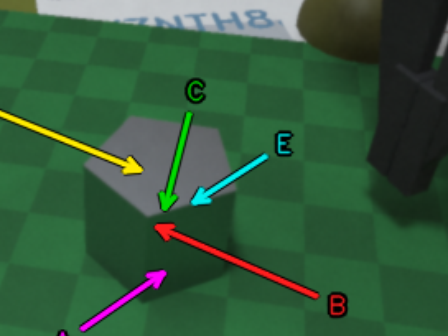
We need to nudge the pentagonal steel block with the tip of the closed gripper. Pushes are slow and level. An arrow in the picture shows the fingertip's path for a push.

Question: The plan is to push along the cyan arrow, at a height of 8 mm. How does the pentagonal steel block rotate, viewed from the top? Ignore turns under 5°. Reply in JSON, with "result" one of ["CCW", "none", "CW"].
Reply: {"result": "none"}
